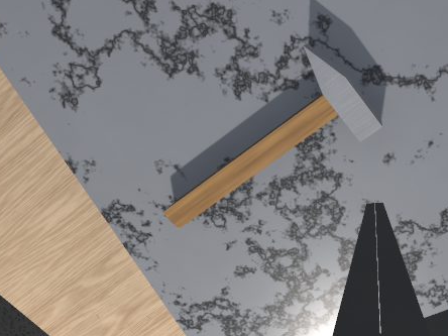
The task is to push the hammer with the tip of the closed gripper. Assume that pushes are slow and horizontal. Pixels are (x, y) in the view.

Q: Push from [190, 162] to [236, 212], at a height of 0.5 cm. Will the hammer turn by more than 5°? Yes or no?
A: Yes
